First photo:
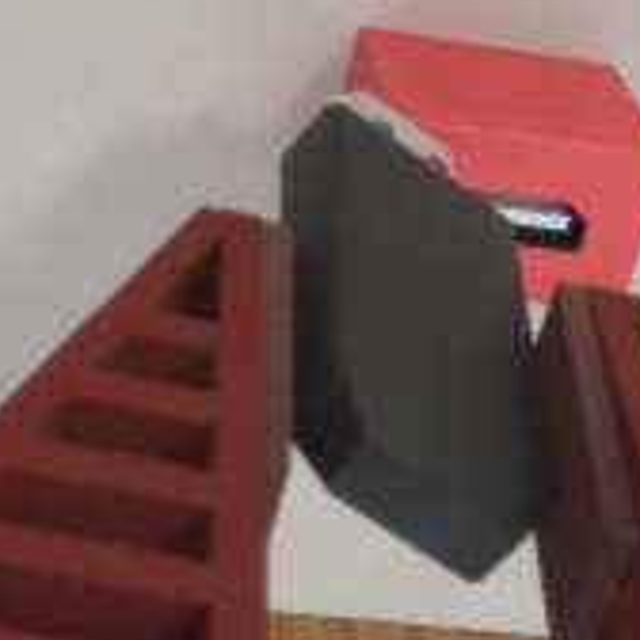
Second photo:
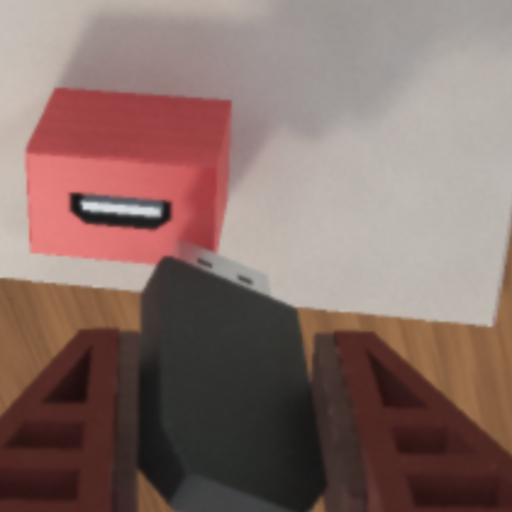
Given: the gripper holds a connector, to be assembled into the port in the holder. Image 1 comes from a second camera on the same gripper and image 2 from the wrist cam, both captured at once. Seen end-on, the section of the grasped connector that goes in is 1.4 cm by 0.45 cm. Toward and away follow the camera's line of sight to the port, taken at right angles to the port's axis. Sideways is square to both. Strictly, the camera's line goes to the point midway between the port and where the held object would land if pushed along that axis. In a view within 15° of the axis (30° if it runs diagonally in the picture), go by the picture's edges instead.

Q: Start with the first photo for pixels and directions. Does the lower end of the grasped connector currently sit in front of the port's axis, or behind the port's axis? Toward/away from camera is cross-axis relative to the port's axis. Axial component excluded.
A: In front
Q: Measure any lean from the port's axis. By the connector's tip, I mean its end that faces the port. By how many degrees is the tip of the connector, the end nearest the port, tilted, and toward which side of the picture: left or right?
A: 9° to the right
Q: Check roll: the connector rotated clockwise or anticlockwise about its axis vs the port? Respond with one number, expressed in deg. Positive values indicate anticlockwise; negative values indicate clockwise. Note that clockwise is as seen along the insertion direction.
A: -25
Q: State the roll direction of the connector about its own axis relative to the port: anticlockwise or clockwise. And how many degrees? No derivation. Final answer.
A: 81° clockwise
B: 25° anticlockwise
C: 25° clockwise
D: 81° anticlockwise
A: C
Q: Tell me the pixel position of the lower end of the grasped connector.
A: (393, 137)
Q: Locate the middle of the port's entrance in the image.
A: (513, 220)
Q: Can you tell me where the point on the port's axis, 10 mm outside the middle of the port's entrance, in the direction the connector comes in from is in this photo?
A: (542, 278)
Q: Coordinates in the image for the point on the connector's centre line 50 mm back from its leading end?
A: (424, 512)
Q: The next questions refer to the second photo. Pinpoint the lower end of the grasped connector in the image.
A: (216, 268)
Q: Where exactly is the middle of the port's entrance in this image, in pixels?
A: (120, 212)
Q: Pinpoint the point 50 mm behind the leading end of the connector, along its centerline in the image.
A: (235, 510)
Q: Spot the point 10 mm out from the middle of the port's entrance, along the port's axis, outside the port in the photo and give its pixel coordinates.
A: (107, 251)
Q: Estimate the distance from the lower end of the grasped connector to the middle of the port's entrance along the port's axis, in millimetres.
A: 1.1 mm
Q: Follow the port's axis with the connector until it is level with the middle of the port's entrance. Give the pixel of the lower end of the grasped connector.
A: (217, 264)
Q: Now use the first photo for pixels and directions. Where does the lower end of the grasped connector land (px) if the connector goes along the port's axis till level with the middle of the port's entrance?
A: (390, 131)
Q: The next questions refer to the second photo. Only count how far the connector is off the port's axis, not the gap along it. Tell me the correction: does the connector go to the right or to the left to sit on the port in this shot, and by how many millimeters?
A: To the left, 15.1 millimeters
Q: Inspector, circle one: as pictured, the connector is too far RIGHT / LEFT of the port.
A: Right
